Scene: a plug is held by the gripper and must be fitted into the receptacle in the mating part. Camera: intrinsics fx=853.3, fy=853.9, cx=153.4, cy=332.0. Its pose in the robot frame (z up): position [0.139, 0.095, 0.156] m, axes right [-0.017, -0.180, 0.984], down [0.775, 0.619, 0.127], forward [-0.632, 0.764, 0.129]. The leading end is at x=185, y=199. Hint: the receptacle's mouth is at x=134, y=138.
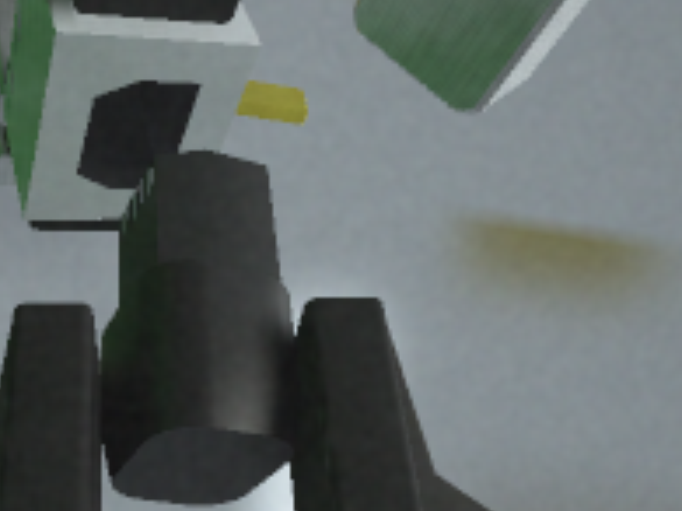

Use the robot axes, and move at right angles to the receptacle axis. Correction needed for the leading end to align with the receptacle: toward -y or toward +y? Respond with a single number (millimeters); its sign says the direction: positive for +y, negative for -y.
1.5
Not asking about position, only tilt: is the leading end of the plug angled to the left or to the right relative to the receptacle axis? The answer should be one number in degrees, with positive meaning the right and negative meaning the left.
12
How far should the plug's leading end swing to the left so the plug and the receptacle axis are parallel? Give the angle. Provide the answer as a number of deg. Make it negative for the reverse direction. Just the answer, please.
12
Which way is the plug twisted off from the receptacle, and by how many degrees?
Clockwise, 7°
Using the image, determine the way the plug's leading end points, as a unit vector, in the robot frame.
[-0.99, -0.12, -0.06]
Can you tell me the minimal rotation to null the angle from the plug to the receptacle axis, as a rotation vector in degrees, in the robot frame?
[2, -11, -4]
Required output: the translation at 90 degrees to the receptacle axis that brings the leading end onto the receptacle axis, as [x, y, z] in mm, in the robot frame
[0.8, 1.5, -3.3]
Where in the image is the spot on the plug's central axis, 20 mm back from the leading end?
x=193, y=342
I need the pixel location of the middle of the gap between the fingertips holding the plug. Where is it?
x=194, y=349
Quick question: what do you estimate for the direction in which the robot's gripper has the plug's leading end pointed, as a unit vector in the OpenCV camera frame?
[-0.02, -0.85, 0.53]
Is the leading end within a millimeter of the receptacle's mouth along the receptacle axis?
No
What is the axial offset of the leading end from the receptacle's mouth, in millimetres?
12.3
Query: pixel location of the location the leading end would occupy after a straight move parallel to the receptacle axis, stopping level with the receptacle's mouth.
x=161, y=129
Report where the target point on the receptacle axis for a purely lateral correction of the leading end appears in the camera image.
x=156, y=209
